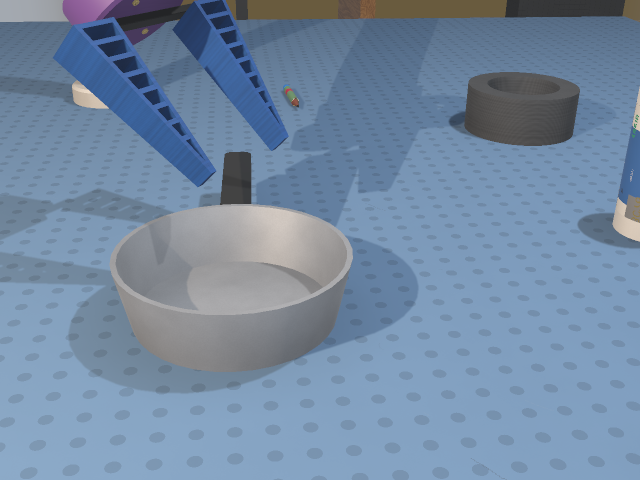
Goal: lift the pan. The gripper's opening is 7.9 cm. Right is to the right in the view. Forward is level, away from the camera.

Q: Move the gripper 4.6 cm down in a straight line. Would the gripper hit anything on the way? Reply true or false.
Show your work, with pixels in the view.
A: Path of the gripper's tip: (245, 160) to (247, 220)
Height above the table: 7.2 cm to 2.7 cm
After 3.7 cm, a finger hits the pan at (187, 212).
Answer: true
